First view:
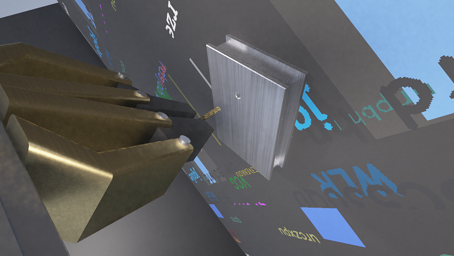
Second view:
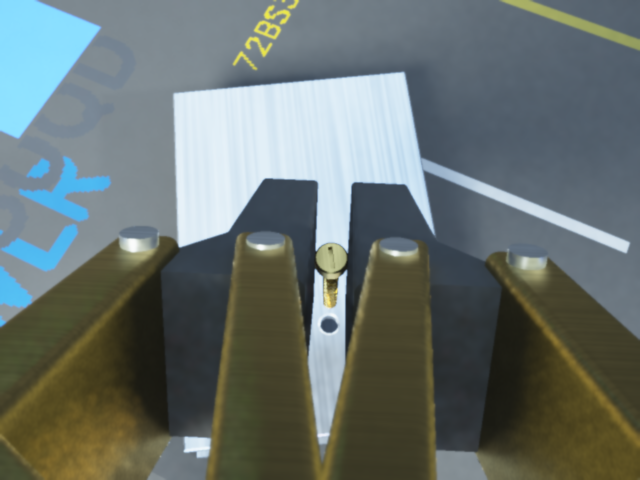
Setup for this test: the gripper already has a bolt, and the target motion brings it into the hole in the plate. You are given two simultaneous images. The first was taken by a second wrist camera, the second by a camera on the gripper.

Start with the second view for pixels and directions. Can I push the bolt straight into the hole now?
Yes. It's lined up and straight, so guide it straight in.
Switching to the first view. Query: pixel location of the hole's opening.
(237, 95)
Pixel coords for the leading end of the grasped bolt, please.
(218, 108)
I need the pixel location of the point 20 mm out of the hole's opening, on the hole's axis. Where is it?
(213, 111)
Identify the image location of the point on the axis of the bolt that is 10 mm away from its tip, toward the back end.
(206, 116)
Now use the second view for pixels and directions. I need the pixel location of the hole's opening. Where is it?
(329, 324)
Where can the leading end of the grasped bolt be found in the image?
(329, 302)
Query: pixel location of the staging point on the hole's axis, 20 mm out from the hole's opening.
(330, 298)
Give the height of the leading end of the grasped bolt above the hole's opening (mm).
15.9 mm
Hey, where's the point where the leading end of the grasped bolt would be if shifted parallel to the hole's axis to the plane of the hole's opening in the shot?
(329, 322)
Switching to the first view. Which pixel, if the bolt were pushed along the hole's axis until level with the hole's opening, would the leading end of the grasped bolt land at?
(237, 96)
